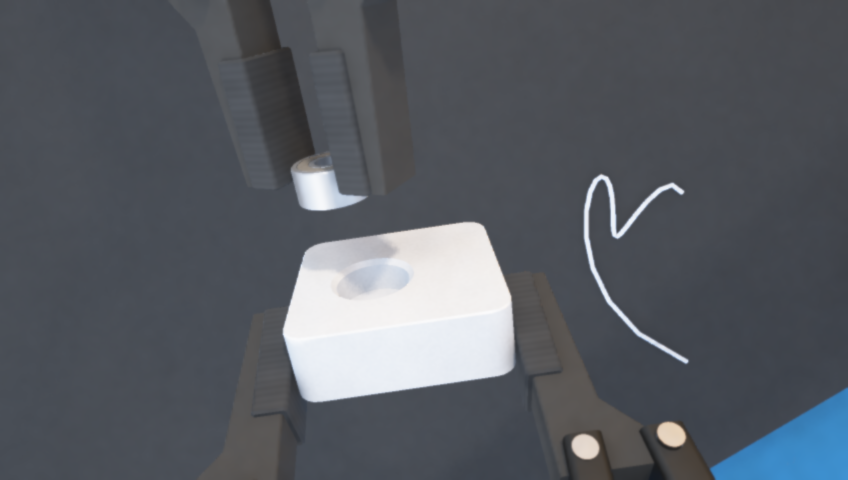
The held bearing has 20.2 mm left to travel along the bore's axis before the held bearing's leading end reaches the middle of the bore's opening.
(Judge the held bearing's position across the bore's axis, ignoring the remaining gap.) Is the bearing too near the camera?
No
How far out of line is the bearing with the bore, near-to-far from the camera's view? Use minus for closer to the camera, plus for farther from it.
+3.4 mm
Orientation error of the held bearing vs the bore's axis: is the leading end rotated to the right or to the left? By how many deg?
Right, 1°
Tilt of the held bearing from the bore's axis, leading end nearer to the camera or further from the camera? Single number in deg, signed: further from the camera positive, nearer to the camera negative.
-1
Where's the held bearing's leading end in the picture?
(336, 195)
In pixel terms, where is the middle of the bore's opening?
(372, 278)
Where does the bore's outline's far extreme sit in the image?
(368, 261)
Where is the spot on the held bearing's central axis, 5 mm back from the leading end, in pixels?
(331, 173)
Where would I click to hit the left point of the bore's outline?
(335, 285)
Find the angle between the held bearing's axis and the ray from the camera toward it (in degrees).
71°
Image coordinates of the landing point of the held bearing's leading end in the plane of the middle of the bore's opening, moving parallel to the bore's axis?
(352, 274)
